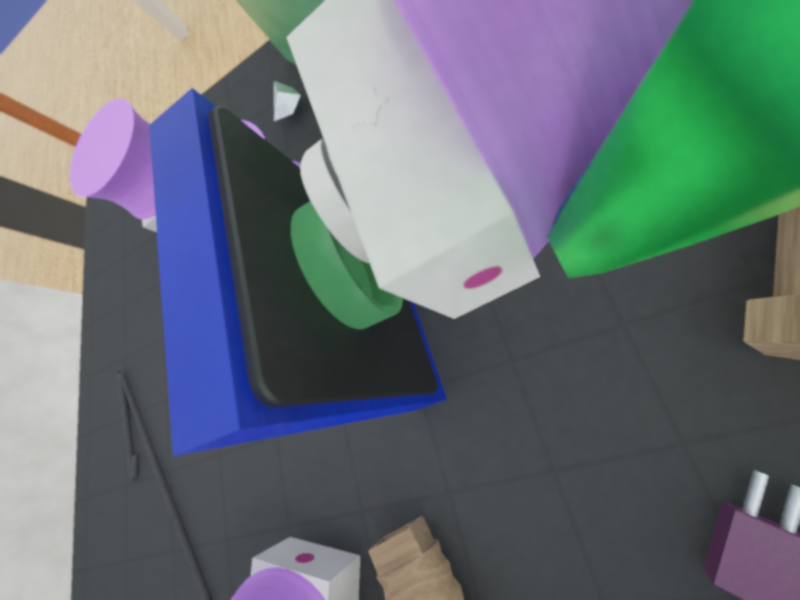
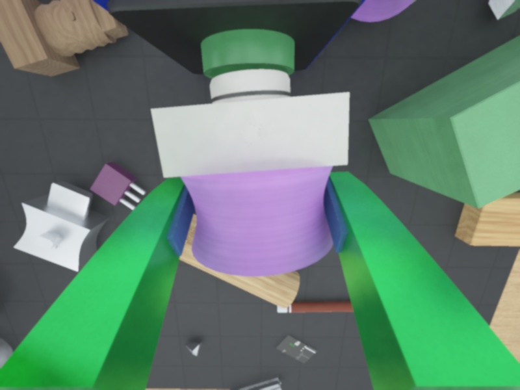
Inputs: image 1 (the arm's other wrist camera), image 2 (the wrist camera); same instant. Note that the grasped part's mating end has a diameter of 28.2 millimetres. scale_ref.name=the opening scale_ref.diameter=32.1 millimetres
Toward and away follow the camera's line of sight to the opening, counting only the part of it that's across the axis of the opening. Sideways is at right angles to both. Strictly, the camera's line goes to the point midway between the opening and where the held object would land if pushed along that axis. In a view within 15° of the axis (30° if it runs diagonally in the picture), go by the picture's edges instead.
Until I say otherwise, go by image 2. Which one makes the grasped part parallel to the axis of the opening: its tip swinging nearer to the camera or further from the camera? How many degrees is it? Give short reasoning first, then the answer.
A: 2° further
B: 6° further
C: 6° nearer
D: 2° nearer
If it were straight, the grasped part would be seen about 81° from end-on
It's seen about 79° from end-on
Its tail end leans 81 - 79 = 2° nearer to the camera, so its tip points further from the camera
Answer: D
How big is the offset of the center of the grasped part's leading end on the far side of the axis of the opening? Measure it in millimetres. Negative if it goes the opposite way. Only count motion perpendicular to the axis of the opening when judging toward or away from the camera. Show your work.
Image 2: tip at (249, 79), opening at (249, 73)
Image 1: tip at (343, 210), opening at (367, 251)
Let g be the gap along the axis, d the offset away from image 2's camera, and s the offset to the right in image 2
s ≈ 0.1 mm
In image 2 it looks 1.8 mm out along the axis: 0.98 g + 0.17 d = 1.8
In image 1 it looks -10.5 mm across the axis (down is positive): 0.55 d - 0.84 s = -10.5
Solving: g = 5.1 mm, d = -18.9 mm
Answer: -18.9
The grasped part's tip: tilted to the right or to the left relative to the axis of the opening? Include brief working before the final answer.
Tip at (249, 79)
50 mm back along its center line: (260, 212)
If it were straight, that would be at (255, 211)
The difference has a component of 4.9 px to the right
At about 2.41 px/mm, that's 4.9 / 2.41 = 2.0 mm
Its tail end leans asin(2.0 / 50) = 2° that way, so its tip points to the left
Answer: left
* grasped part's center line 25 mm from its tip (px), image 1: (440, 144)
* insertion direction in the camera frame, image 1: [-0.86, 0.40, 0.31]
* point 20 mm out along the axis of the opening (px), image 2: (251, 123)
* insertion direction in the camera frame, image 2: [-0.03, -0.95, -0.30]
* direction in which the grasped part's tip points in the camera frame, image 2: [-0.08, -0.96, -0.27]
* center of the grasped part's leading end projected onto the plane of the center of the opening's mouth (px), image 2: (248, 62)
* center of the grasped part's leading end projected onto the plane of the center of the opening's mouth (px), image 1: (325, 221)
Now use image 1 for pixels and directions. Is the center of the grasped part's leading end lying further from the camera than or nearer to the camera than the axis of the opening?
nearer
